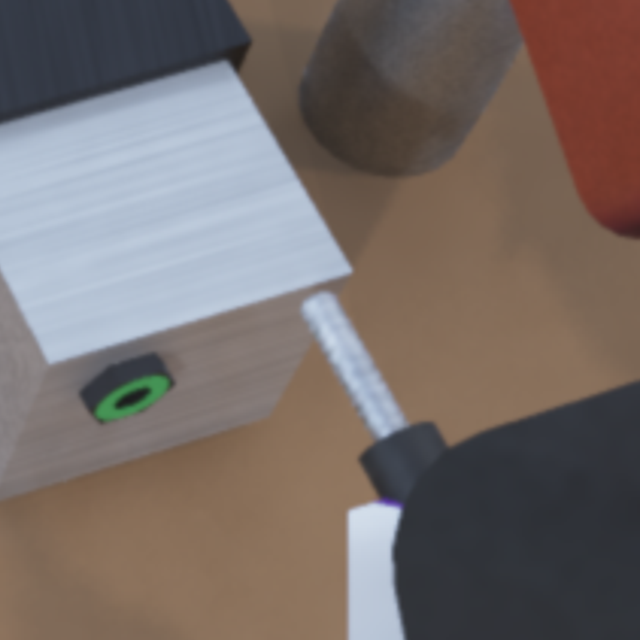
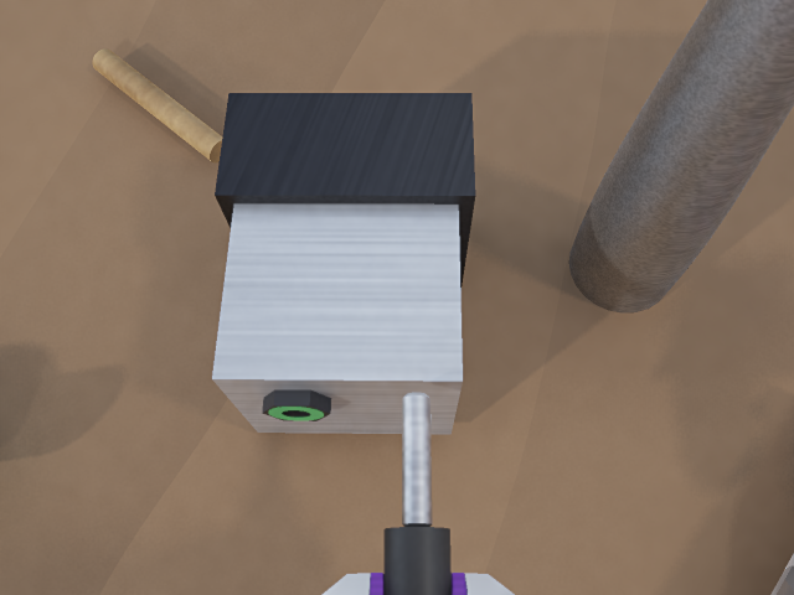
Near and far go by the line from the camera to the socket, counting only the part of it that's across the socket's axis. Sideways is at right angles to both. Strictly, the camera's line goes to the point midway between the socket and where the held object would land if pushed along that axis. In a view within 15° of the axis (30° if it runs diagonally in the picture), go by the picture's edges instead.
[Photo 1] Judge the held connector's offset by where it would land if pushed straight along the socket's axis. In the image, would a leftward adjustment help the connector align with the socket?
Yes
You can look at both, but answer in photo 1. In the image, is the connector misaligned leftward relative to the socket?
No
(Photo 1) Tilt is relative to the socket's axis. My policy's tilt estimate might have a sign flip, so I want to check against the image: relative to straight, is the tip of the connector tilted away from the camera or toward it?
The tip is tilted toward the camera.
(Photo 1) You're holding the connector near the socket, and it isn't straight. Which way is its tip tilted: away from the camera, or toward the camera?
toward
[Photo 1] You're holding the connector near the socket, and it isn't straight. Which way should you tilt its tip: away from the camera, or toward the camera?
away
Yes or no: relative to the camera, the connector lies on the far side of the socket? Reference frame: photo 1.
No
